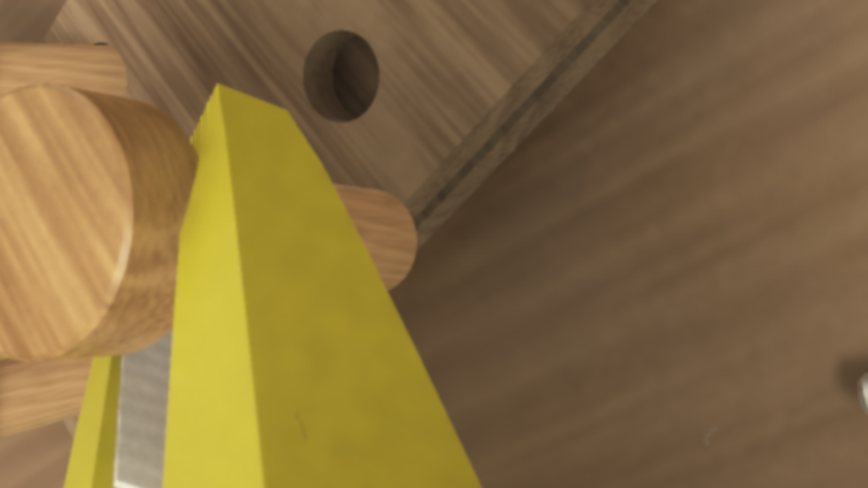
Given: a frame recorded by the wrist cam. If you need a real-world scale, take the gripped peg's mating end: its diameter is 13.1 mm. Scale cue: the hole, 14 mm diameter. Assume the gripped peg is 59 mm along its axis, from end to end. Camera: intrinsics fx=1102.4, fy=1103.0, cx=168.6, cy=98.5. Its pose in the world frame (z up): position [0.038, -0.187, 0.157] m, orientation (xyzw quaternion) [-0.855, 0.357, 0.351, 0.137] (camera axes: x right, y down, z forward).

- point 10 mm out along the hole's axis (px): (299, 76)
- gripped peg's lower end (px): (369, 241)
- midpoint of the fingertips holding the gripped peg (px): (189, 215)
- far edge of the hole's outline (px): (303, 81)
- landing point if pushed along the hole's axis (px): (452, 225)
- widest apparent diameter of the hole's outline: 93 px
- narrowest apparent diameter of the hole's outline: 76 px

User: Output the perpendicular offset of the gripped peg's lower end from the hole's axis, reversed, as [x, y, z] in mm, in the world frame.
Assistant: [1.6, 28.0, 0.0]

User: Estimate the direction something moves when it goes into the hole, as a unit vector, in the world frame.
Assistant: [0.00, 0.00, -1.00]
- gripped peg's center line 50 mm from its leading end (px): (95, 223)

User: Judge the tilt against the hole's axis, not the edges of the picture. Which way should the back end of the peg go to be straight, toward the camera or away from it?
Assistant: Away from the camera, by 5°.

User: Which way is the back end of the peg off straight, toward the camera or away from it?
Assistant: Toward the camera, by 5°.
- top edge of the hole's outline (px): (335, 30)

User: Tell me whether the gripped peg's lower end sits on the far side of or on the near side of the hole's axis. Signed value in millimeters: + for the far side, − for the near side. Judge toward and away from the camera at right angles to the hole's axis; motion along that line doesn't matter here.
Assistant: -16

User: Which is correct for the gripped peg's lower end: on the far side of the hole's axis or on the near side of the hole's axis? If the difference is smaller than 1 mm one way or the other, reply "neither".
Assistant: near side

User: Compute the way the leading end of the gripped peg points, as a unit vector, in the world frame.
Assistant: [-0.15, -0.05, -0.99]
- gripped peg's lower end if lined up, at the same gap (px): (253, 76)

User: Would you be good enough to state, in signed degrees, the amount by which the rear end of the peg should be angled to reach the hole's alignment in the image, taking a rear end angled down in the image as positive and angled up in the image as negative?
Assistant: +8°

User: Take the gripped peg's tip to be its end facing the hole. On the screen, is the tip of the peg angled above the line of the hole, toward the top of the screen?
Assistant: No
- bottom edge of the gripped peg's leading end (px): (370, 294)

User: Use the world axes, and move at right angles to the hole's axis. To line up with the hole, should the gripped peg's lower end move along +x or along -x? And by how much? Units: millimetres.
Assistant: +x, 2 mm
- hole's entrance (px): (340, 76)
